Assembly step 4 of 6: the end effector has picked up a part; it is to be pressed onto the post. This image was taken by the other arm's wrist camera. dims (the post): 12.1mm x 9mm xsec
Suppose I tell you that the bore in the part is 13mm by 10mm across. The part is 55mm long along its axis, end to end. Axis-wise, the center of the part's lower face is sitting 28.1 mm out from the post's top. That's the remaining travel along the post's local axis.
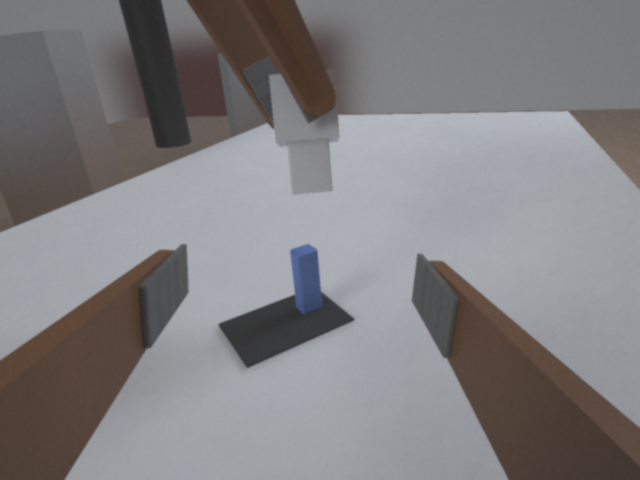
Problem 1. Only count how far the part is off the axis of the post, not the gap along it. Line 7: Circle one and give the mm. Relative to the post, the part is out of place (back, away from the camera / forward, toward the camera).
Back, away from the camera, 3.6 mm

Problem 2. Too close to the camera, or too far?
Too far.

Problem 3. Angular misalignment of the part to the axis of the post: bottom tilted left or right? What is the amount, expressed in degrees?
0 degrees

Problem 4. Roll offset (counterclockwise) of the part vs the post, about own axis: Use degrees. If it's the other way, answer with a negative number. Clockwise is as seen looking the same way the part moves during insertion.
-30

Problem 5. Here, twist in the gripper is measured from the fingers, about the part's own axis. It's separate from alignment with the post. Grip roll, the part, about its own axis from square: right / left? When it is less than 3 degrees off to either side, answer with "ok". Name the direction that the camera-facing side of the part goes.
Left

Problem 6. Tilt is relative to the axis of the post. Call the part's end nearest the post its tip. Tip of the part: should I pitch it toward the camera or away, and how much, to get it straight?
Away, 18°

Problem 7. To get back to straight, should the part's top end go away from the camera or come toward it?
Toward

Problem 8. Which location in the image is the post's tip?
(303, 248)

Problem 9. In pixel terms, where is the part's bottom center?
(312, 192)

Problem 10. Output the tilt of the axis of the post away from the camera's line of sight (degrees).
64

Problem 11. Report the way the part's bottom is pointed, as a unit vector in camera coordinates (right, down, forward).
[0.09, 0.99, 0.12]

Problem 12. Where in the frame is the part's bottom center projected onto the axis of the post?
(298, 196)

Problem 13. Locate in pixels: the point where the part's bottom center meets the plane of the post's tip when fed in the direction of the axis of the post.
(317, 243)
